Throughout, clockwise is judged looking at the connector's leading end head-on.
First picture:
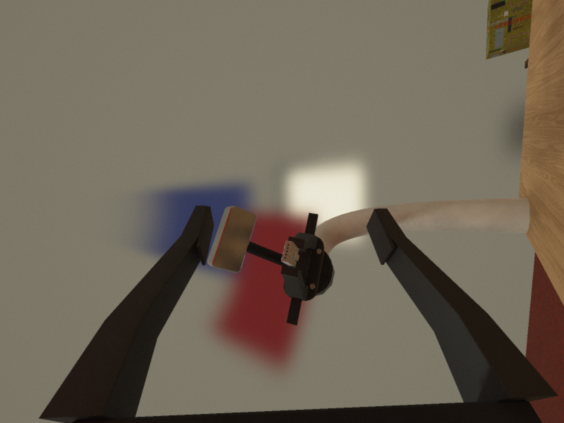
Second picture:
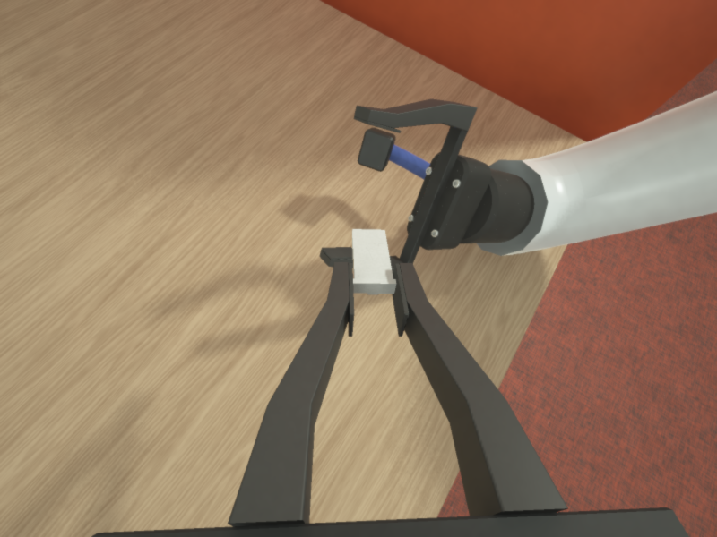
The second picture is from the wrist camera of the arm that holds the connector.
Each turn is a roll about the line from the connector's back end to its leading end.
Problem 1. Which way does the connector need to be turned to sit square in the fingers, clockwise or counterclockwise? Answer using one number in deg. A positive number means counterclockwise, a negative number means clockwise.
0
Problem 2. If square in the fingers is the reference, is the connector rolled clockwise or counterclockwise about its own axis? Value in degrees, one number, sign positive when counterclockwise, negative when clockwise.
0
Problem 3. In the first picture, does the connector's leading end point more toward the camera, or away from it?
toward
